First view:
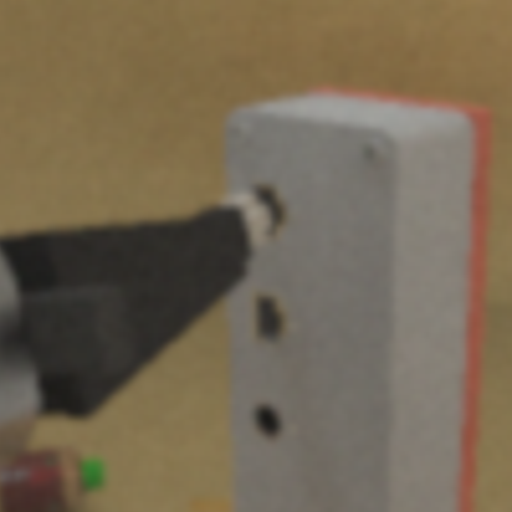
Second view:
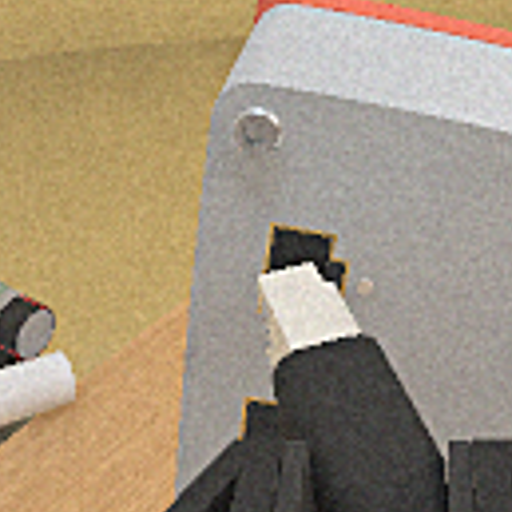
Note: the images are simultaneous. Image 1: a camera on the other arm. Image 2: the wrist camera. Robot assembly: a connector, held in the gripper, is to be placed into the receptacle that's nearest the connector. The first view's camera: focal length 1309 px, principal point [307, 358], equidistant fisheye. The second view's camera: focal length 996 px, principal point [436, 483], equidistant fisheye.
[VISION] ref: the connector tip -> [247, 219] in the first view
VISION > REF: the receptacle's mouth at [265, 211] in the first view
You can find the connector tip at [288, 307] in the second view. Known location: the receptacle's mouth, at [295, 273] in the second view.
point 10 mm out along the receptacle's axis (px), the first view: [237, 218]
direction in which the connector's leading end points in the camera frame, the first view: [0.29, -0.33, 0.90]
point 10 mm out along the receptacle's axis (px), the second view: [286, 320]
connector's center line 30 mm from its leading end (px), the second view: [375, 486]
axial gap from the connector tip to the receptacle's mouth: 6.3 mm
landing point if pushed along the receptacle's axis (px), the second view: [294, 278]
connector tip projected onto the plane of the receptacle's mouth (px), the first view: [265, 214]
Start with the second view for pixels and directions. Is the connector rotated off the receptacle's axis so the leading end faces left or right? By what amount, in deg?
left, 23 degrees
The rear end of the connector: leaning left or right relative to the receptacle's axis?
right
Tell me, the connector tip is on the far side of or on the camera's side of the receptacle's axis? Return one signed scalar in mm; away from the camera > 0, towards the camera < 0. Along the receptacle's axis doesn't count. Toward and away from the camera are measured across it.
0.8
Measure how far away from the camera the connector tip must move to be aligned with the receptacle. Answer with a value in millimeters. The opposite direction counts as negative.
-0.8
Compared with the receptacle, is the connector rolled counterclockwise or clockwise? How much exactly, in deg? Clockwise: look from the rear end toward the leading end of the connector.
counterclockwise, 13 degrees
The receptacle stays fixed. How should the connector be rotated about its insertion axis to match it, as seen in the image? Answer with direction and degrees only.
clockwise 13 degrees
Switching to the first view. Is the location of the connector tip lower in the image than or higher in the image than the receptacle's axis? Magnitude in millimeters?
lower, 0.7 mm
